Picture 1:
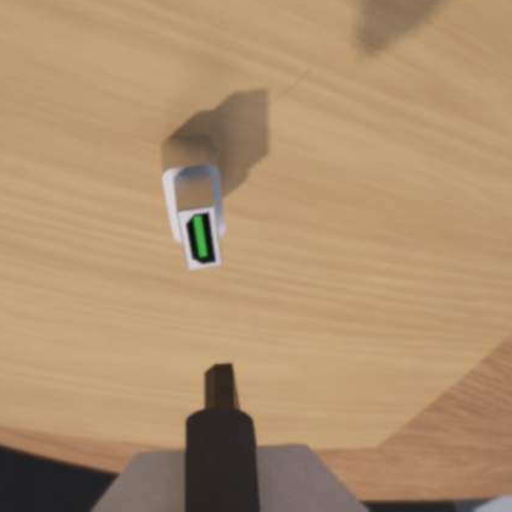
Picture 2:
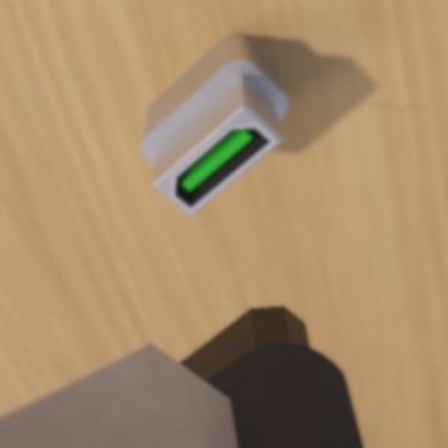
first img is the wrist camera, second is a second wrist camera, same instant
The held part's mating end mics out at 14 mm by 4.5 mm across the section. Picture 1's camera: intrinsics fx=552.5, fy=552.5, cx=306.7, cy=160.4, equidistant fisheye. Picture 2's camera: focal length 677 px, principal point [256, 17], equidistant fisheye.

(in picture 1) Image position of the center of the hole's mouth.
[200, 239]
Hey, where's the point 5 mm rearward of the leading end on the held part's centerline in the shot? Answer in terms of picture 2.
[228, 389]
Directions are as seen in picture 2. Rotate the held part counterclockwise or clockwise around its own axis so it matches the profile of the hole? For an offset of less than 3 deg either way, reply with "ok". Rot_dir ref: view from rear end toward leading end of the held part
ok
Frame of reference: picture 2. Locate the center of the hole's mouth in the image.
[216, 164]
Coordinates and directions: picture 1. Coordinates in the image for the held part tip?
[222, 387]
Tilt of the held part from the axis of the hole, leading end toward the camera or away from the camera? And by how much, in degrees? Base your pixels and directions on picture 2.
Away, 9 deg
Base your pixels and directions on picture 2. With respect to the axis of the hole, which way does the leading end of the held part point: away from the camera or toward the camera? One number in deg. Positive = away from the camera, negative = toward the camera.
+9
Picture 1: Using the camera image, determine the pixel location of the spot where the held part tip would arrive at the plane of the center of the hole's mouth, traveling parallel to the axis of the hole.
[197, 240]
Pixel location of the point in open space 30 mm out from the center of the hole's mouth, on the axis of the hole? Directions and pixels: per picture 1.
[224, 373]
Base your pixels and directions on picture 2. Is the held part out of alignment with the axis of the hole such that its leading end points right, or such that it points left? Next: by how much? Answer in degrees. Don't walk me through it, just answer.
Right, 2 deg
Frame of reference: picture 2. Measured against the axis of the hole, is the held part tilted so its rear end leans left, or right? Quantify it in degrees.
Left, 2 deg
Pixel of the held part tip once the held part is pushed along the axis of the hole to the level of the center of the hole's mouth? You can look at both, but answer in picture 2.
[213, 161]
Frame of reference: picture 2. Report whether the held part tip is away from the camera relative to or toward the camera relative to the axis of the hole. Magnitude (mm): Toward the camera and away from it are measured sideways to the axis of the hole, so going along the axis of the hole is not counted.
Toward, 1 mm
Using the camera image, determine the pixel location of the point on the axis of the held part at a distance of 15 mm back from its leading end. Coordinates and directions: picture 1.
[225, 474]
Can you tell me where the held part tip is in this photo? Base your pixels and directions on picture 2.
[227, 352]
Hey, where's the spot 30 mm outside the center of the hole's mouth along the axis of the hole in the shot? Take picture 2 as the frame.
[231, 335]
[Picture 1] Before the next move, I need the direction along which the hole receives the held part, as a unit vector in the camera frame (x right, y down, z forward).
[-0.25, -0.61, 0.75]
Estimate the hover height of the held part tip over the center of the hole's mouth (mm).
33 mm
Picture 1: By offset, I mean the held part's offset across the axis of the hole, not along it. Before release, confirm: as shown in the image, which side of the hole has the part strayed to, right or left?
Left
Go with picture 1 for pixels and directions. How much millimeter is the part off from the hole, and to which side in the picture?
1 mm to the left
